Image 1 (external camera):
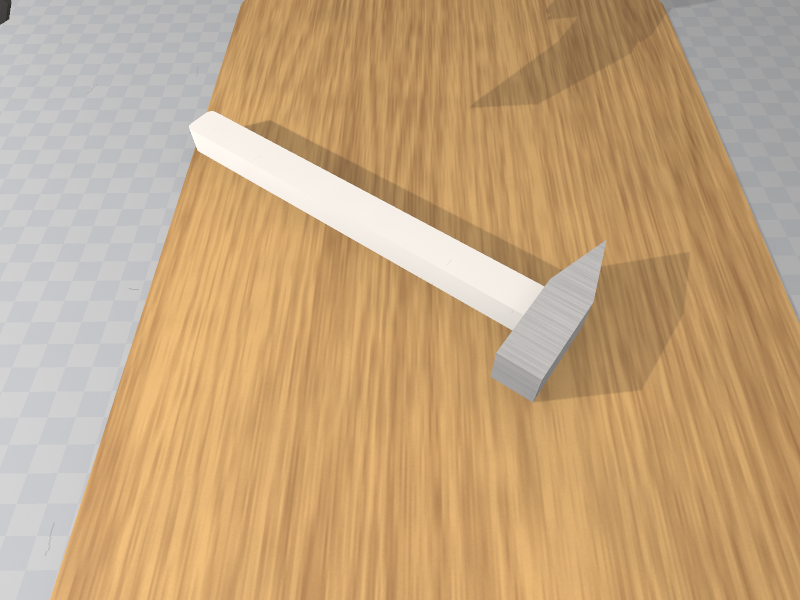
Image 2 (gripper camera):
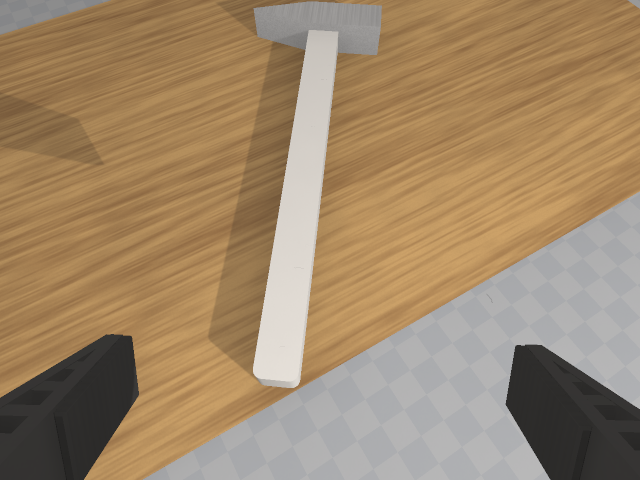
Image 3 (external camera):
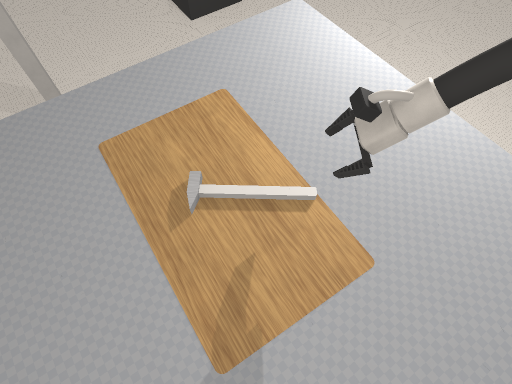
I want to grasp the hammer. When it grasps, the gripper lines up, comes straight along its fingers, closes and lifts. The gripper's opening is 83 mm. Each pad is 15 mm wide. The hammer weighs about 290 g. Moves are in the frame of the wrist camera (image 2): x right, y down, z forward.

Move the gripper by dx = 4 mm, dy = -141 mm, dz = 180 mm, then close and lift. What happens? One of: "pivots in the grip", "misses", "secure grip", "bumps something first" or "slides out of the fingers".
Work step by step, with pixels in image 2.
Open fingertips: (261, 61) and (392, 63)
Their height above the table: 15 mm
Way in: clear.
The fingers overlap it by 10 mm from their tips.
Width at the pads: 19 mm
Once gripped, the pads press on it head-on.
Weight: about 290 g
Center of mass: (326, 46)
The pads can hold that.
Answer: secure grip

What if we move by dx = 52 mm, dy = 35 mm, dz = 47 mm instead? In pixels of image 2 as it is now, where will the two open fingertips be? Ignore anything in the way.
(352, 432) and (604, 438)

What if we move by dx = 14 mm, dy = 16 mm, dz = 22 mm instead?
(220, 399) and (525, 407)

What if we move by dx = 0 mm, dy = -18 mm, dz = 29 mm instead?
(178, 273) and (465, 280)

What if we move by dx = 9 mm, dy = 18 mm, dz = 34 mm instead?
(212, 392) and (488, 399)

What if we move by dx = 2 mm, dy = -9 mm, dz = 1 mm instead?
(147, 323) and (515, 332)

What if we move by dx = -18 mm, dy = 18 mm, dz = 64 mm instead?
(161, 365) and (386, 370)

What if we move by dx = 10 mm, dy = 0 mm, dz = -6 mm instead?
(171, 372) and (567, 382)
